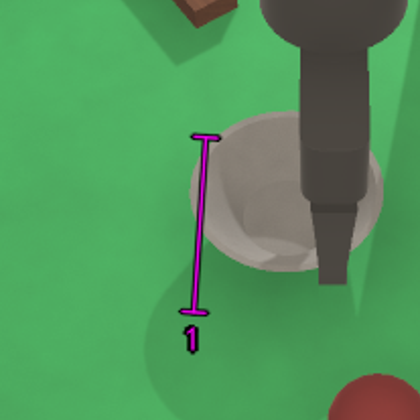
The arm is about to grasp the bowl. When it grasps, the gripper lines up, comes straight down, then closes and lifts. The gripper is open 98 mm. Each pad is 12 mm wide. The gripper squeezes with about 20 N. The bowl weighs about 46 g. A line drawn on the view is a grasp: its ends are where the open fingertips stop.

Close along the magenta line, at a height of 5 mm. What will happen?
A finger catches its edge, and pushes it aside.
